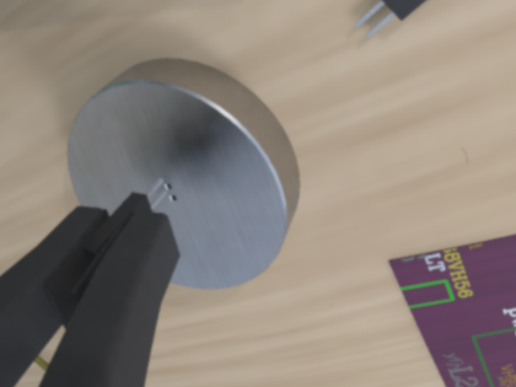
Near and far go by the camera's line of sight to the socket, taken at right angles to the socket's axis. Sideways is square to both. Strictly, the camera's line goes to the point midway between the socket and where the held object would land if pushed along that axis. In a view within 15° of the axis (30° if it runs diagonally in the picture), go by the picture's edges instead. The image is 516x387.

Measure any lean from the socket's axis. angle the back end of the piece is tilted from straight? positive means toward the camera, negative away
-8°

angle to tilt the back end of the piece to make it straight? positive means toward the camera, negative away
+8°

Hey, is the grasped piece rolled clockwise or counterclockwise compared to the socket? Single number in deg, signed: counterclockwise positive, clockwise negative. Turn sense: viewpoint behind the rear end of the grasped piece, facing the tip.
-8

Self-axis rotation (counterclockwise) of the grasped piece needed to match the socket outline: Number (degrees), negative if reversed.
+8

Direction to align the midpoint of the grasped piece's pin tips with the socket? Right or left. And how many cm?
0.28 cm right

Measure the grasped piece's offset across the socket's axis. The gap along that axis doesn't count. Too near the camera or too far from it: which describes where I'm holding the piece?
Too near the camera.

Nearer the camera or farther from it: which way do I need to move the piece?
Farther from it.

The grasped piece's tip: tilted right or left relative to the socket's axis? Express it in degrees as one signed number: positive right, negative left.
+4

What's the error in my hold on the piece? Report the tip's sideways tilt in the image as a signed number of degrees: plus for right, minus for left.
4°
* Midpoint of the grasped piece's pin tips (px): (163, 185)
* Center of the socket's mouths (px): (171, 192)
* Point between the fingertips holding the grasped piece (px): (126, 232)
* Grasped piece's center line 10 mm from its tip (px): (141, 209)
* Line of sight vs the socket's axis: 44°
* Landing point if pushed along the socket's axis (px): (165, 182)
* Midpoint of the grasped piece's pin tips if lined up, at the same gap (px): (169, 195)
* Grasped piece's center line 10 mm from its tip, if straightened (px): (146, 208)
